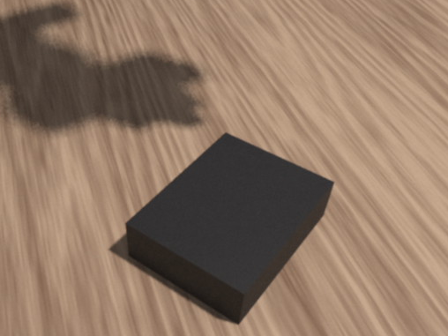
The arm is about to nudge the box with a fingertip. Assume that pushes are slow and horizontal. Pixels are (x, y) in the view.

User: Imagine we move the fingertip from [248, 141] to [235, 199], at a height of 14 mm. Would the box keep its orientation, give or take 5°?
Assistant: Yes
